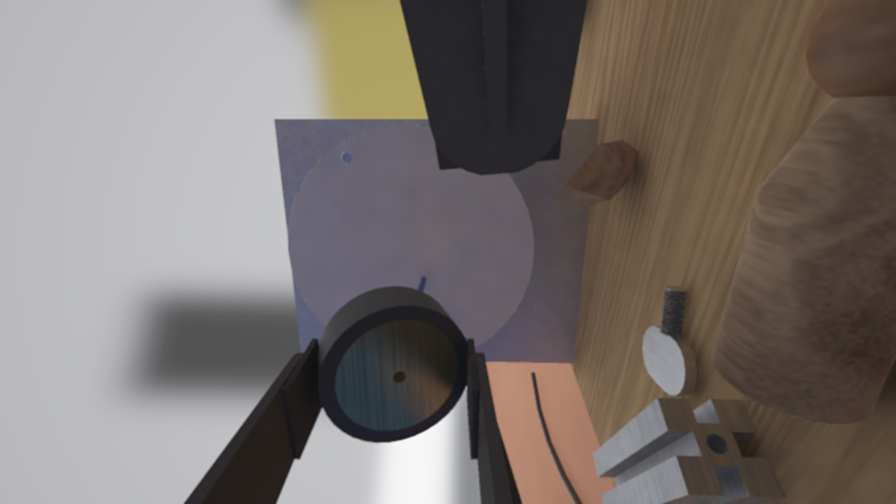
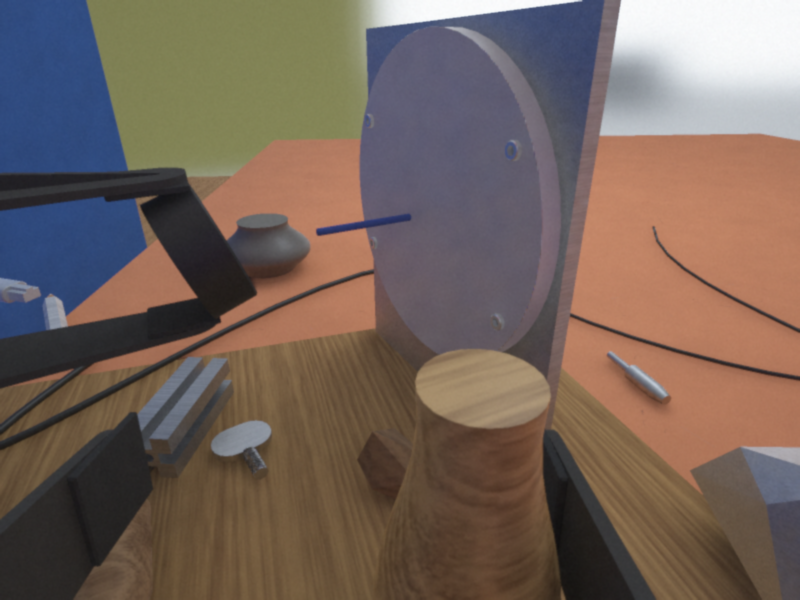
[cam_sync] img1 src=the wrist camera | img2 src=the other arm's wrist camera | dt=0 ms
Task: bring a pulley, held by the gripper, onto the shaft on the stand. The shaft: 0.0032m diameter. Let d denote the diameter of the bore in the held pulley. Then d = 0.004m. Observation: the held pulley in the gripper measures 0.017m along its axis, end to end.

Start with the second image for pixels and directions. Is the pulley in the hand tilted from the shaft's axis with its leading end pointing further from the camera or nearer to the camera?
nearer
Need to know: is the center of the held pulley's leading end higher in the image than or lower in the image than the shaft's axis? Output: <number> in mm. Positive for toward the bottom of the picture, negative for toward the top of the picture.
-3
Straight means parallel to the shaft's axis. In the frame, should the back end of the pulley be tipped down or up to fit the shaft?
up
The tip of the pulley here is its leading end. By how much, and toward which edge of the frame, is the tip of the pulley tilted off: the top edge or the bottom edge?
19.4° toward the top edge
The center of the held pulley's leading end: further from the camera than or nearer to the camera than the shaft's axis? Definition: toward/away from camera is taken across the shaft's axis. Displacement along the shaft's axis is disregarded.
nearer
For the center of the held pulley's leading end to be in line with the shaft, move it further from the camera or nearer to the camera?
further
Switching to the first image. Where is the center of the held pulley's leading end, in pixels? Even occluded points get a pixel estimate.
(389, 349)
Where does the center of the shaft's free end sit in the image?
(414, 313)
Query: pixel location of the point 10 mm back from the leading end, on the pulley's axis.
(395, 364)
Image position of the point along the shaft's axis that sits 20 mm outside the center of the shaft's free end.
(408, 335)
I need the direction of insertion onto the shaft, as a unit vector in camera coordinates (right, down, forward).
[0.03, -0.27, 0.96]
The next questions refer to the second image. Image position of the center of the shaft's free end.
(316, 232)
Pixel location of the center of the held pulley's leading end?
(224, 240)
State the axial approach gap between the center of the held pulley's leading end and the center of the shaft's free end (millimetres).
36 mm
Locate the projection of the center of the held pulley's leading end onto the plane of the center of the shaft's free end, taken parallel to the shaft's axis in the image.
(319, 224)
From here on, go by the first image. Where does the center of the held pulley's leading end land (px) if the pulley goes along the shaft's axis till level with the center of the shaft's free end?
(404, 305)
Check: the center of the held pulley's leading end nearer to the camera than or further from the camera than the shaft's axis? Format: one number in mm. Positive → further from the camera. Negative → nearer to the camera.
-2
